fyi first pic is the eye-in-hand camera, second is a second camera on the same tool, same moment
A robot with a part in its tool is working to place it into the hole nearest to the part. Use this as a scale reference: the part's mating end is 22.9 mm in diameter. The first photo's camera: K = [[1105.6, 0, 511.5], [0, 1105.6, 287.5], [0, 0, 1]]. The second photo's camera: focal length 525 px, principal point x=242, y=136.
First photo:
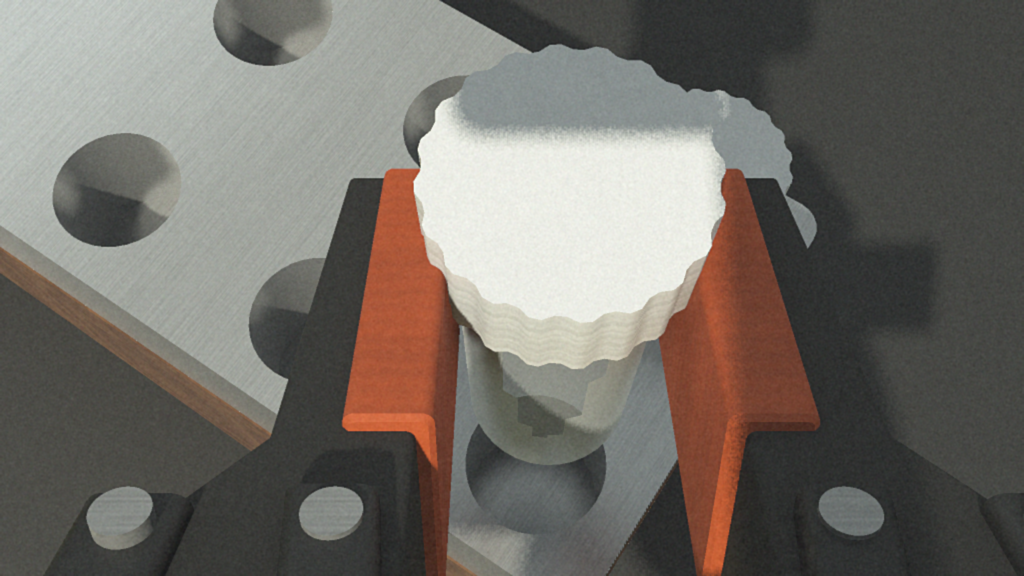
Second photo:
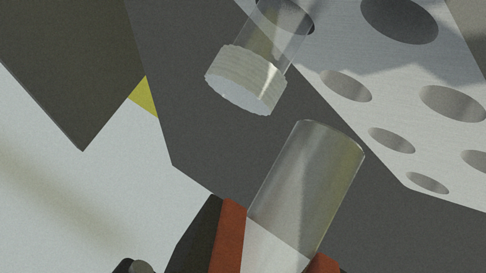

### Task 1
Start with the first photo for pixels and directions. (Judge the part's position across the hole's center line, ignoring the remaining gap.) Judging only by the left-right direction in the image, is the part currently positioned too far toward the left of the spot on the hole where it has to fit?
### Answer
No
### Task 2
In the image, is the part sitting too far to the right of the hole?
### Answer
Yes
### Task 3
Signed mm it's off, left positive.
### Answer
-0.9 mm
